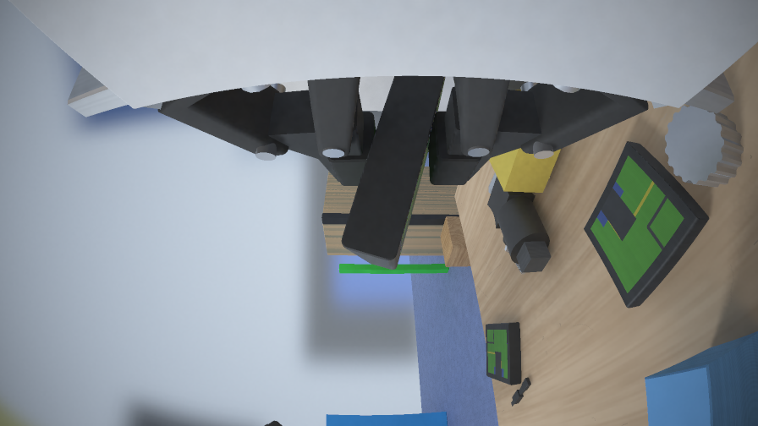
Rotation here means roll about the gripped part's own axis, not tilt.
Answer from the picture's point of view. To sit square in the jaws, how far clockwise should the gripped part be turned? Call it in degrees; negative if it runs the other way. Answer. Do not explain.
-16

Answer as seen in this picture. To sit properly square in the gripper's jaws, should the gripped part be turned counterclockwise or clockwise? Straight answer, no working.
Counterclockwise

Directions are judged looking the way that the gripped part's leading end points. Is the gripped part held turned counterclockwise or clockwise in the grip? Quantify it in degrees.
Clockwise, 16°

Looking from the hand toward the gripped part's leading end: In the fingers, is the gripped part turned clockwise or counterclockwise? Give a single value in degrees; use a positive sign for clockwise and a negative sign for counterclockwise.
16
